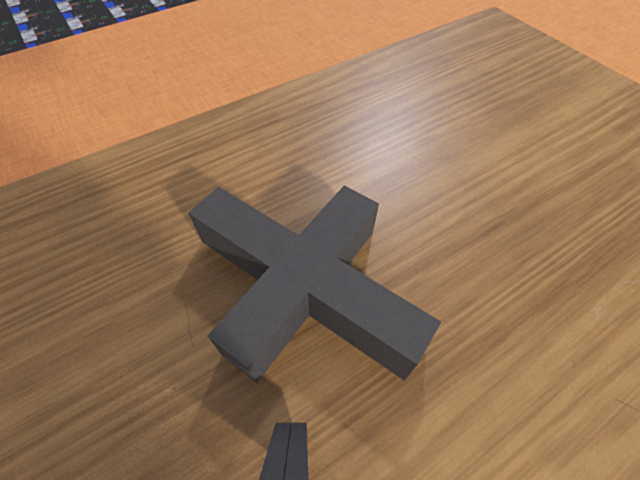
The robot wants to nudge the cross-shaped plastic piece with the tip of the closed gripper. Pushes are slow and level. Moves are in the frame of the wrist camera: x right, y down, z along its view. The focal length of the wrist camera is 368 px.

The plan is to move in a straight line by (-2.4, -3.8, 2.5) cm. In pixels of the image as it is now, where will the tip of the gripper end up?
(242, 325)

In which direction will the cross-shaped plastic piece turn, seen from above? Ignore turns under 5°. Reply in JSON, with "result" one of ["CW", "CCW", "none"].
{"result": "CW"}
